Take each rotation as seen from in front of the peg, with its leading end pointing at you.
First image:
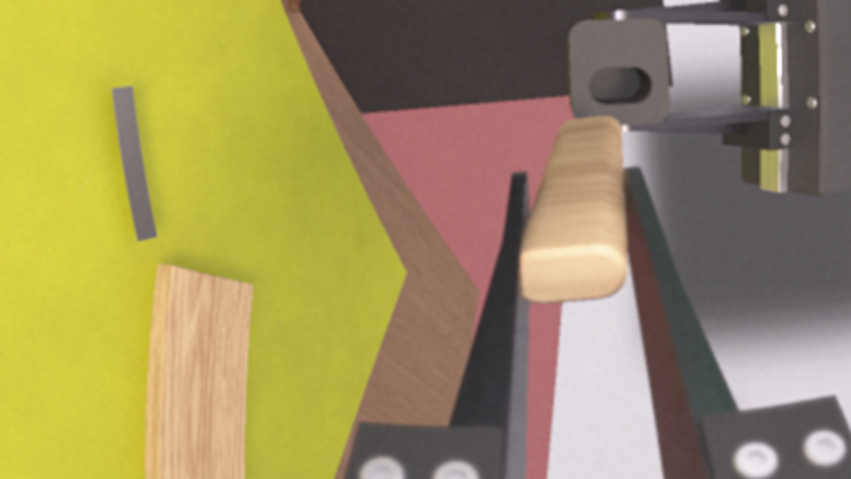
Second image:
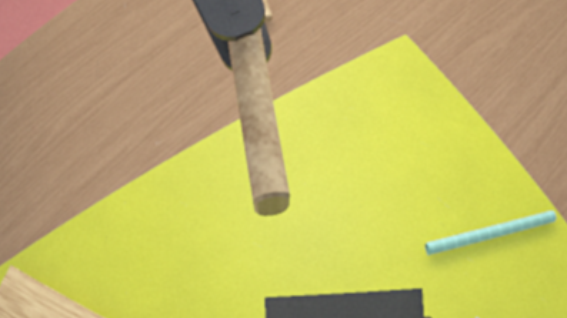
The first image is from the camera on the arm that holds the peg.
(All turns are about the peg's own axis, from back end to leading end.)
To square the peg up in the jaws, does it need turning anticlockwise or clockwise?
anticlockwise
